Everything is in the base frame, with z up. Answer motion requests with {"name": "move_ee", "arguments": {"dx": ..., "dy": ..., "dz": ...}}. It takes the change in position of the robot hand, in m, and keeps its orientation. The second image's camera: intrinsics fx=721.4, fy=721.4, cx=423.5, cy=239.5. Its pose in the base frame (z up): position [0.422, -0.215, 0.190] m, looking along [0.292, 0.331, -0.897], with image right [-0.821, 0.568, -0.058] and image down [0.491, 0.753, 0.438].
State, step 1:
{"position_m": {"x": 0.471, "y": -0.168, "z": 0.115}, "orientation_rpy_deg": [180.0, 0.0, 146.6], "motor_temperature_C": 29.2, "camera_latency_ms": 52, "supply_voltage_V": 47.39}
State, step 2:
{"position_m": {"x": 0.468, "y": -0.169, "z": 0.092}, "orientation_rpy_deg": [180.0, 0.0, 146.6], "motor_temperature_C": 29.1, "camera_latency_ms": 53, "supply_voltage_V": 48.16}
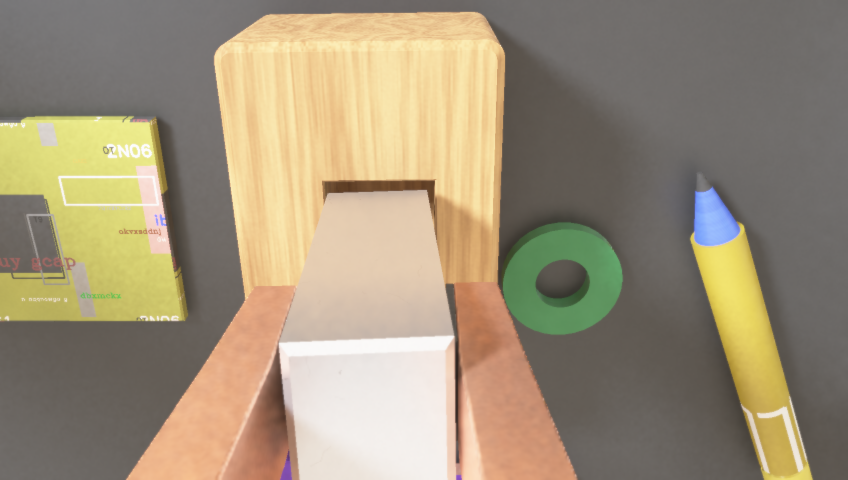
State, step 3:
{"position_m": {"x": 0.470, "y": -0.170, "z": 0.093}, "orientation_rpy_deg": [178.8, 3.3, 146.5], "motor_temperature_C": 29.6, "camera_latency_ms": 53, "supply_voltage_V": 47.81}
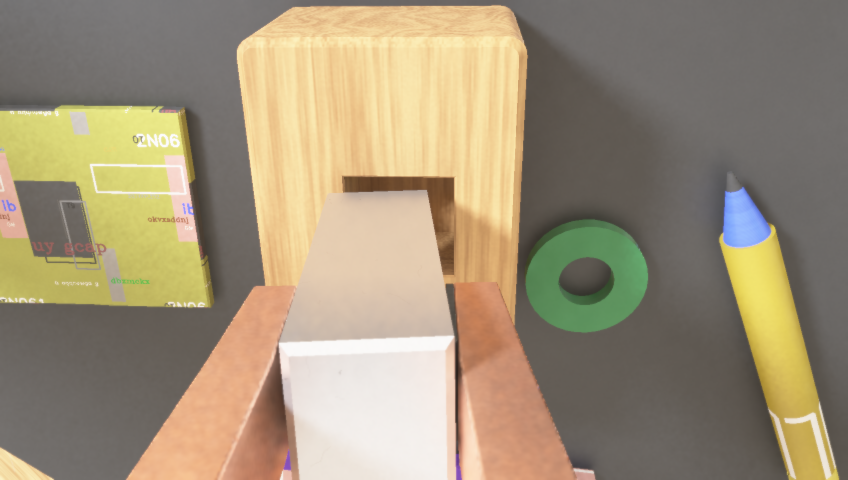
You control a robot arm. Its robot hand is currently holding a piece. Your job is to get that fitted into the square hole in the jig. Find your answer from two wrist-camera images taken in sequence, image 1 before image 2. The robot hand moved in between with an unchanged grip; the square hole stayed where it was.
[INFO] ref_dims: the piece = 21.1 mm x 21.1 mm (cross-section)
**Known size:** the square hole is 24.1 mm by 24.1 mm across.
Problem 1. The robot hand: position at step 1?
{"x": 0.471, "y": -0.168, "z": 0.115}
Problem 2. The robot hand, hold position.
{"name": "move_ee", "arguments": {"dx": 0.000, "dy": 0.000, "dz": 0.000}}
